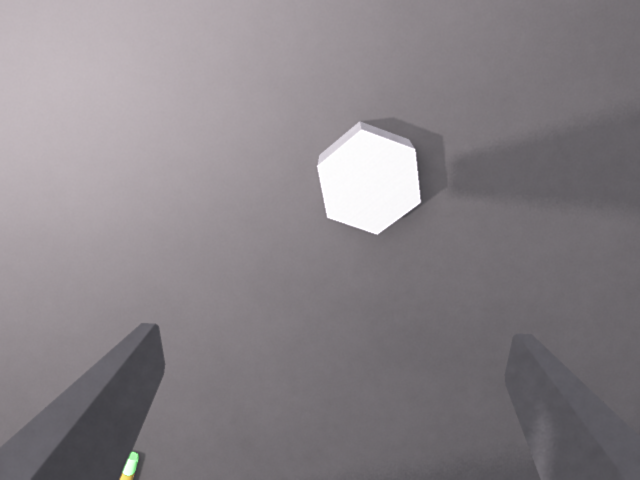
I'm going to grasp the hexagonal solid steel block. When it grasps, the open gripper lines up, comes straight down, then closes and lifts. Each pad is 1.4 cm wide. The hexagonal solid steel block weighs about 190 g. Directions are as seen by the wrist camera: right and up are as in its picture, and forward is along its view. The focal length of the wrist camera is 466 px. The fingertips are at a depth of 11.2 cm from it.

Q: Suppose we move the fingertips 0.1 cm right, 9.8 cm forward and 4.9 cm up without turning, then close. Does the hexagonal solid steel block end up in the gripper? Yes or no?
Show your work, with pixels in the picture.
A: Open fingertips: (238, 188) and (423, 191)
Their height above the table: 0.5 cm
Way in: clear.
The fingers overlap it by 1.3 cm from their tips.
Width at the pads: 3.9 cm
Once gripped, the pads press on it head-on.
Weight: about 190 g
Center of mass: (368, 178), 0.7 cm horizontally from the middle of where it's gripped
The pads can hold that.
Answer: Yes
